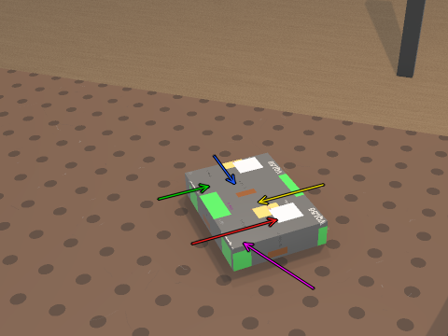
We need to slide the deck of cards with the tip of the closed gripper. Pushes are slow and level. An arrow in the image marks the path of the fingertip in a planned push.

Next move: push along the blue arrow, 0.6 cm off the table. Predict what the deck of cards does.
It slides along with almost no turn.
